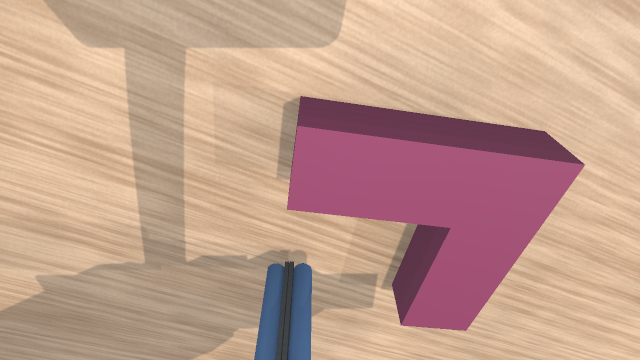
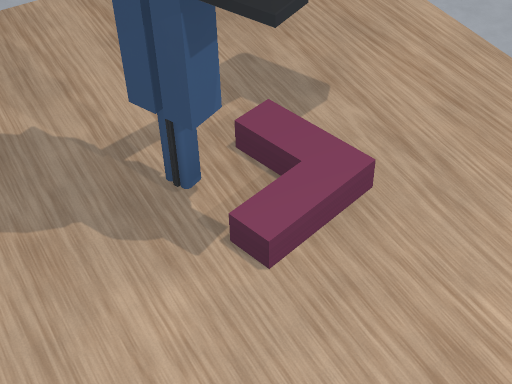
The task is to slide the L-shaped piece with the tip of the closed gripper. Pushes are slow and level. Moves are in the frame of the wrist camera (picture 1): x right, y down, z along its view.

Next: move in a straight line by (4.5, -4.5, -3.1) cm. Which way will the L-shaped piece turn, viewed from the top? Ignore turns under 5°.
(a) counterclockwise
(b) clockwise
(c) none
b

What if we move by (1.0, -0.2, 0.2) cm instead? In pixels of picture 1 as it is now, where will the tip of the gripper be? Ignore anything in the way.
(316, 265)
